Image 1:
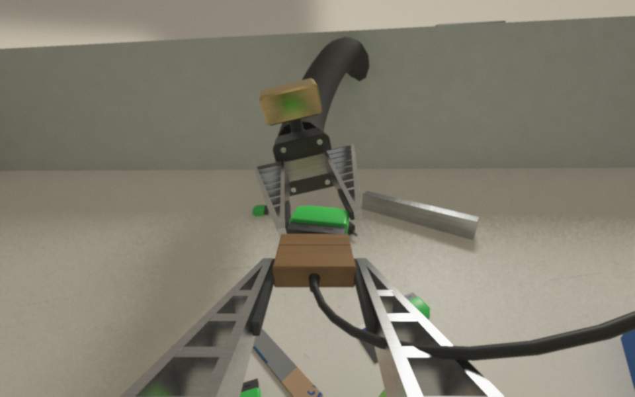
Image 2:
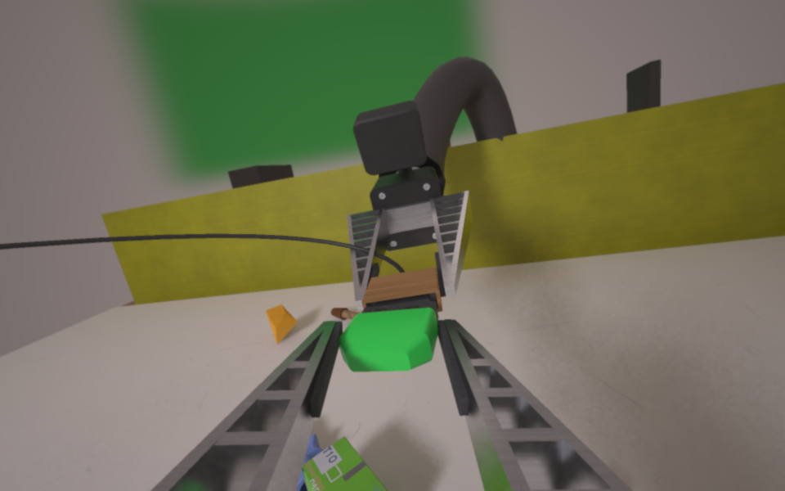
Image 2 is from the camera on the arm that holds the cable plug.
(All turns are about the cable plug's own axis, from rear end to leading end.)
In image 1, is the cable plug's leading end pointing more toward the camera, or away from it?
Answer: toward

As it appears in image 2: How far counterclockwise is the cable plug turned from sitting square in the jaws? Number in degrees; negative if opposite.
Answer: 13

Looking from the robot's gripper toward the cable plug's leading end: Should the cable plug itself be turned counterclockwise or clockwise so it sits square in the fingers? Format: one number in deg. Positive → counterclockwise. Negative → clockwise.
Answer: -13

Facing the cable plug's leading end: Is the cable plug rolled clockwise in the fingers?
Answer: yes
